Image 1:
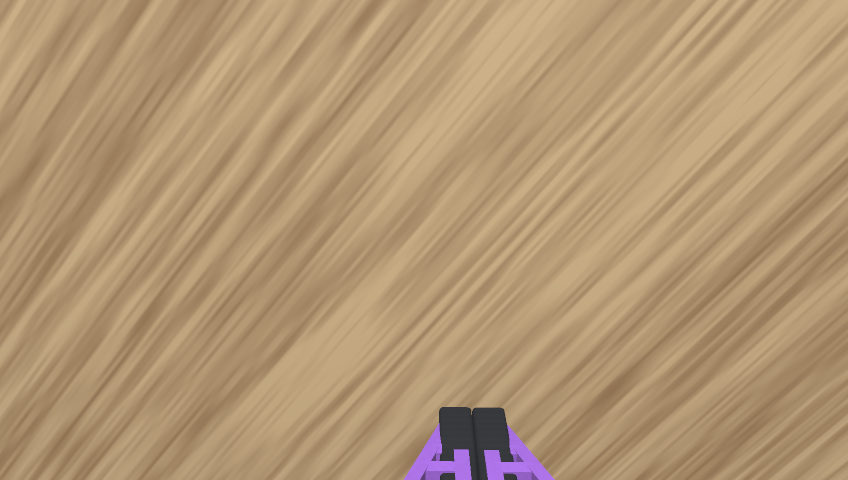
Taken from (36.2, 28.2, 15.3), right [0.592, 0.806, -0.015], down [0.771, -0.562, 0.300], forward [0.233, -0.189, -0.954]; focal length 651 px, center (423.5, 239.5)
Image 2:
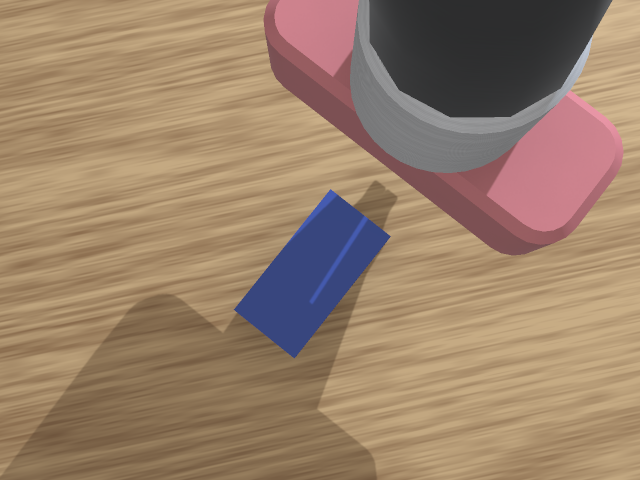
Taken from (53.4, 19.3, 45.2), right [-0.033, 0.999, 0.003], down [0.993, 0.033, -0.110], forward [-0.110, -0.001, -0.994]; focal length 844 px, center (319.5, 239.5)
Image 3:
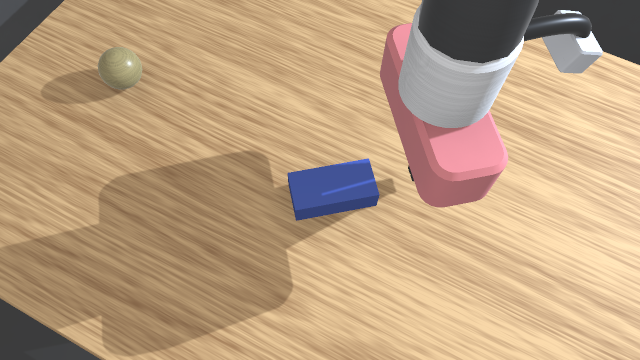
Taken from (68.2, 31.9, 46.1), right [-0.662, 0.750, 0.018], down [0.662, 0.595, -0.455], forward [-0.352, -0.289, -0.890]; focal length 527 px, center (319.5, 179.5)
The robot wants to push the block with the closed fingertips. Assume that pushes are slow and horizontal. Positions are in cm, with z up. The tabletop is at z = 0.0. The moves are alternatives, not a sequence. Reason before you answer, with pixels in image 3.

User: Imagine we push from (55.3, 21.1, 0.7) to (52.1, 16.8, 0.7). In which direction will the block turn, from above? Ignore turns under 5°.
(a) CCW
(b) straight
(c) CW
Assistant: Center of mass: (332, 189)
Path: (315, 242) to (304, 190)
Looking along the push, its line passes 2.6 cm left of the center of mass.
Pushing on the left turns it clockwise.
Answer: c

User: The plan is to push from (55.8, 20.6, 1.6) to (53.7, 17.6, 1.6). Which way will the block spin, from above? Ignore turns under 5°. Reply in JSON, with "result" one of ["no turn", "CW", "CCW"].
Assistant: Center of mass: (332, 189)
Path: (307, 239) to (299, 202)
Looking along the push, its line passes 3.4 cm left of the center of mass.
Pushing on the left turns it clockwise.
Answer: {"result": "CW"}

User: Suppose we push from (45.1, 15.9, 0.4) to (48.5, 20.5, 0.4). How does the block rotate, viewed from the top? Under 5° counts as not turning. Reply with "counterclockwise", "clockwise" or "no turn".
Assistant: Center of mass: (332, 189)
Path: (344, 139) to (357, 189)
Looking along the push, its line passes 2.5 cm left of the center of mass.
Pushing on the left turns it clockwise.
Answer: clockwise

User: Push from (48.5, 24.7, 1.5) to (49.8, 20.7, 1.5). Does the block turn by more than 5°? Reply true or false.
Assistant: Center of mass: (332, 189)
Path: (393, 211) to (350, 195)
The line of the push goes through the center of mass.
The fingertip meets that side 56° from head-on, so it slides along it, and the force ends up right of the center of mass.
That turns it counterclockwise.
Answer: true

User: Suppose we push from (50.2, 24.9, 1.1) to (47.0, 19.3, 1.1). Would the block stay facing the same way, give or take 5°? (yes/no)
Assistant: Center of mass: (332, 189)
Path: (382, 227) to (358, 168)
Looking along the push, its line passes 3.2 cm right of the center of mass.
Pushing on the right turns it counterclockwise.
Answer: no
